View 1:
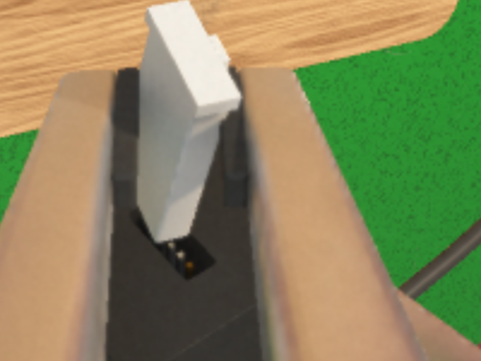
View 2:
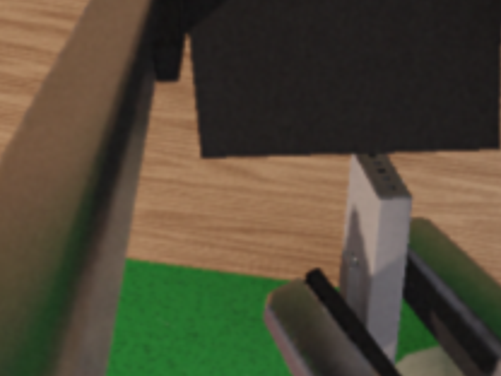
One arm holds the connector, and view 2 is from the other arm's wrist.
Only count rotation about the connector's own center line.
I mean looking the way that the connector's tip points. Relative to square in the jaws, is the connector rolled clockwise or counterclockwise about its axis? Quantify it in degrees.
22° counterclockwise

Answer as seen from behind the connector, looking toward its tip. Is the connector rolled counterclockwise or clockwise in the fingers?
Counterclockwise

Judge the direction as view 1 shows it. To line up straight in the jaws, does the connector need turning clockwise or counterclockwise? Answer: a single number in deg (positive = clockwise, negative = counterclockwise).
22
